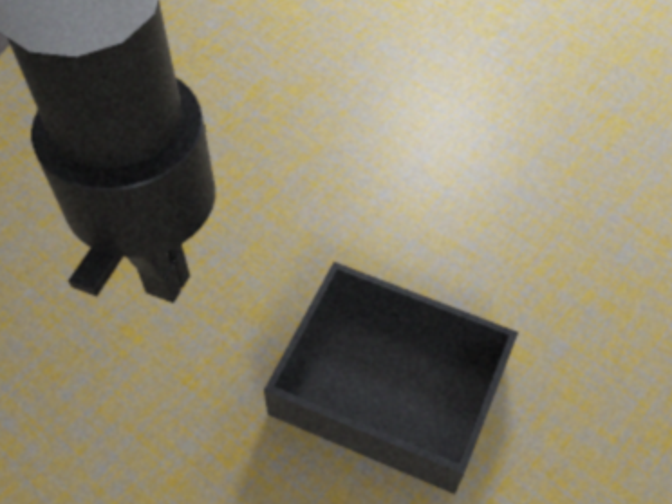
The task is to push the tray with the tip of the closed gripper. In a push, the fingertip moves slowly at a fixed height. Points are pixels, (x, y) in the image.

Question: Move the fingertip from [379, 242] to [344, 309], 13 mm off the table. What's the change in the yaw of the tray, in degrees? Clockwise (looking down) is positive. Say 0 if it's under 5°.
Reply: -15
